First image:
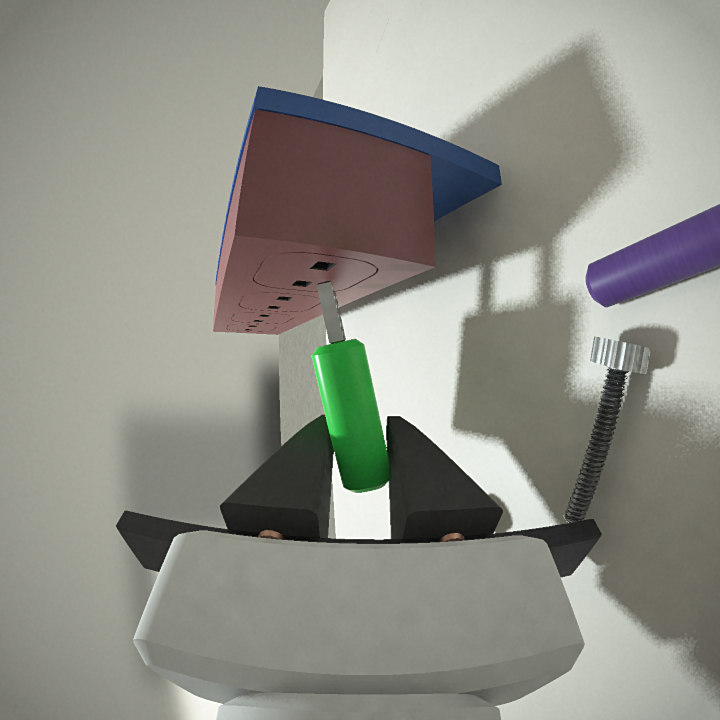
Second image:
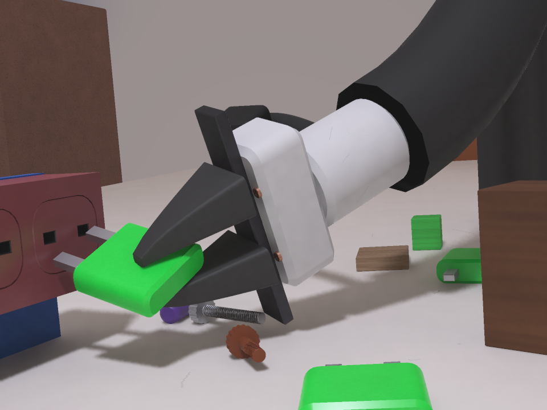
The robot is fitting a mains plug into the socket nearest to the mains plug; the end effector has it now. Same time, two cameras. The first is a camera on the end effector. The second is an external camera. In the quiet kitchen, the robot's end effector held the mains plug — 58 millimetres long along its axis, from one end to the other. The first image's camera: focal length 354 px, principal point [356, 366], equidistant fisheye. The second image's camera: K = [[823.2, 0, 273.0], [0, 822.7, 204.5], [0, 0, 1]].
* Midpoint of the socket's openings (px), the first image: [311, 275]
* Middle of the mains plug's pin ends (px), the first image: [327, 288]
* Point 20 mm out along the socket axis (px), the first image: [308, 340]
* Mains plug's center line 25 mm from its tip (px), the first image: [344, 367]
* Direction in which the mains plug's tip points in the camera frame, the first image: [-0.21, -0.97, -0.08]
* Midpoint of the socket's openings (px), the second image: [67, 233]
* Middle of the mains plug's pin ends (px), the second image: [74, 245]
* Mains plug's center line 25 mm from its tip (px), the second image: [116, 259]
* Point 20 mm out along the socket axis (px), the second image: [100, 234]
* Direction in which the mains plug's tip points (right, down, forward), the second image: [-0.86, -0.24, 0.44]
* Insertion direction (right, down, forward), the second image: [-0.87, 0.01, 0.49]
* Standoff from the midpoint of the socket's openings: 3.6 mm
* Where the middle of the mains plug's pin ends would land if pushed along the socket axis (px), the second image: [68, 245]
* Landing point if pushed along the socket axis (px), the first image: [327, 277]
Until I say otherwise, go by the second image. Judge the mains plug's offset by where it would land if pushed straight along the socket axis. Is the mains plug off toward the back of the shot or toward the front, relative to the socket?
Toward the back
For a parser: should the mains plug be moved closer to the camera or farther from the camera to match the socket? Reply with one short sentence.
It should be moved closer to the camera.
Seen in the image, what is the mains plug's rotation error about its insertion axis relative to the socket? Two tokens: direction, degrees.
anticlockwise 24
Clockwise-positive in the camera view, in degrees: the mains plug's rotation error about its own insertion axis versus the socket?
-24°
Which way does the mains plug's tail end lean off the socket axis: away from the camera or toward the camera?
Away
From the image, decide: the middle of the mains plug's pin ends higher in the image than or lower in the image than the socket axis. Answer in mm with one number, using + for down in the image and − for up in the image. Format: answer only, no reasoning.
+5.3
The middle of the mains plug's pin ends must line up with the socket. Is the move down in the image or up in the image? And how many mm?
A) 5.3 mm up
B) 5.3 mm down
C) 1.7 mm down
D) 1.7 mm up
A
